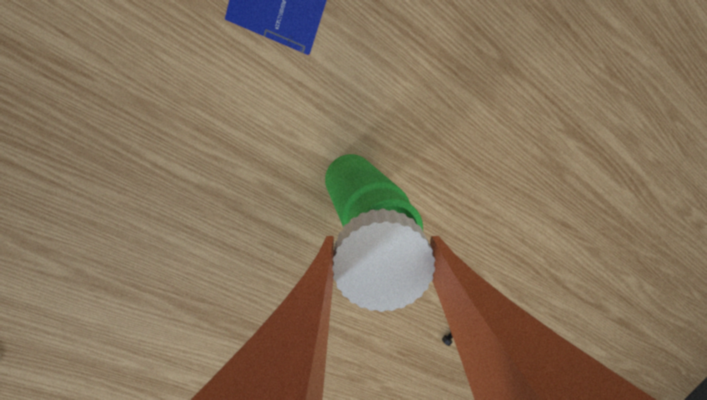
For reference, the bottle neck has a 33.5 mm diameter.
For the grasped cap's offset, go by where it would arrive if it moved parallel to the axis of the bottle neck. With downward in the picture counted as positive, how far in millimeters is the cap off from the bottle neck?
+1.4 mm
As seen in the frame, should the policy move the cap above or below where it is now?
Above
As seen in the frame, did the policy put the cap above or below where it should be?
Below
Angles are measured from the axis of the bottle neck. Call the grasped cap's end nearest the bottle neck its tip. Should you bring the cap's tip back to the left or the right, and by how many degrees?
The left, 11°
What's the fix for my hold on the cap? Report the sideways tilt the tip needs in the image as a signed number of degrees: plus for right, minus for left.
-11°
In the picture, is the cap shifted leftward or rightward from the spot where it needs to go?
It's shifted leftward.
